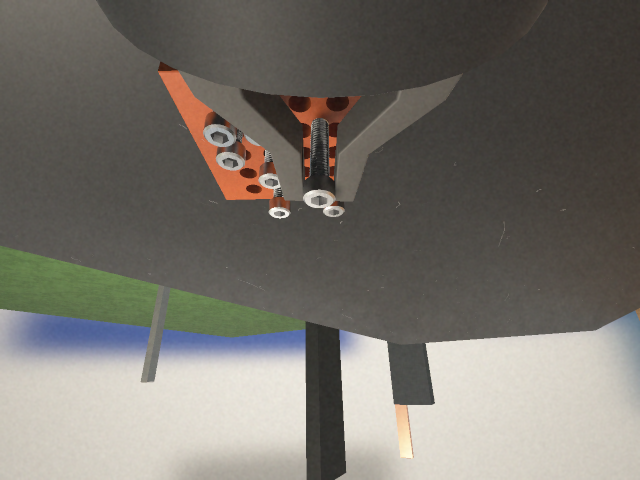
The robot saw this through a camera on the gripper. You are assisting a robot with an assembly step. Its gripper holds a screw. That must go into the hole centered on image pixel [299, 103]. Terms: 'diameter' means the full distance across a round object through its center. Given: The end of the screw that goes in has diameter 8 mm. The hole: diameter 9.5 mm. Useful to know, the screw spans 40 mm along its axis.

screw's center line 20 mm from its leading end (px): (319, 160)
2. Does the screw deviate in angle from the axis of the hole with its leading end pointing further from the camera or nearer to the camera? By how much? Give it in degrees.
2 deg further
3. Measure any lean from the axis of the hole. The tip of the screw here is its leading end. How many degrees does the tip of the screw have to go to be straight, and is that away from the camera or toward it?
2°, toward the camera
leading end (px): (320, 124)
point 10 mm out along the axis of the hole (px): (299, 121)
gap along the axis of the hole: 2.3 mm
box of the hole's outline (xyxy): [288, 93, 311, 112]
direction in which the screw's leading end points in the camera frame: [0.01, -0.90, 0.43]
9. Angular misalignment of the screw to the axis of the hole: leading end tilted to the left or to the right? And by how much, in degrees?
2 deg right
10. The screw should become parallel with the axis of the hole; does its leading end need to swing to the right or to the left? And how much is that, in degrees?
2 deg left
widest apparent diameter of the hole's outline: 23 px
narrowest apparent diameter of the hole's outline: 18 px
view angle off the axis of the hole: 42 deg
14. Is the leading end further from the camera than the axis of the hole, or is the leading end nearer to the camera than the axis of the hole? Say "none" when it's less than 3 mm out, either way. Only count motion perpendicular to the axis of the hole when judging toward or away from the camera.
further
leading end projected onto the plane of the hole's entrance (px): (319, 120)
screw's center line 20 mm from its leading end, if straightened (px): (321, 161)
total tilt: 3 deg
